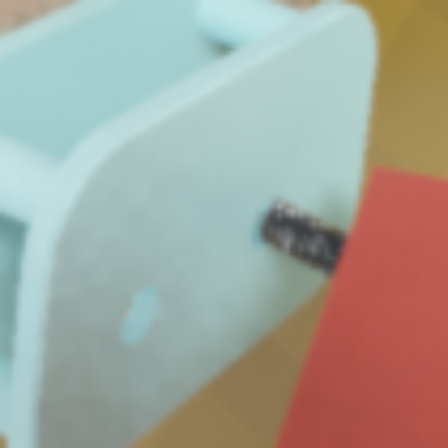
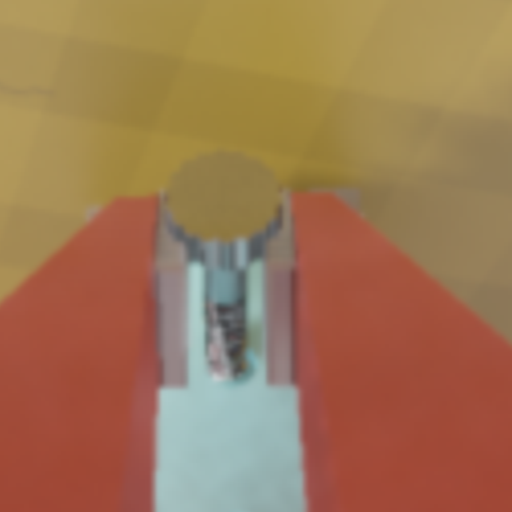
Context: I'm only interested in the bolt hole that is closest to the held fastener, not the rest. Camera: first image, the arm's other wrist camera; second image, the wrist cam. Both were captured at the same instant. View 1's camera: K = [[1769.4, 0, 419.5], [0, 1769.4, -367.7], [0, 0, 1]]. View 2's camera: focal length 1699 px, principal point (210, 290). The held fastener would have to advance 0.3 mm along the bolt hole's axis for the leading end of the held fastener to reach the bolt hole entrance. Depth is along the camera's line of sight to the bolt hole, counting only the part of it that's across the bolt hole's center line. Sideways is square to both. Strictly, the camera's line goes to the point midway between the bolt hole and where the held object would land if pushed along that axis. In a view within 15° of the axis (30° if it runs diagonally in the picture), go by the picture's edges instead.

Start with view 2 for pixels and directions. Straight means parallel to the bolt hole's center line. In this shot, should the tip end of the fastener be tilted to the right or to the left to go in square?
It should be tilted to the right.
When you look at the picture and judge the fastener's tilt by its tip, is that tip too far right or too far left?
The tip is too far left.
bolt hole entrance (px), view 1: (267, 222)
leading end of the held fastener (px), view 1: (270, 218)
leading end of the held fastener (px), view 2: (226, 364)
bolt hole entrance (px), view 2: (232, 365)
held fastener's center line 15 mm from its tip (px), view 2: (224, 271)
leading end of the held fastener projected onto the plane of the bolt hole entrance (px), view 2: (226, 366)
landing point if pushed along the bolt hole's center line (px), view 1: (267, 217)
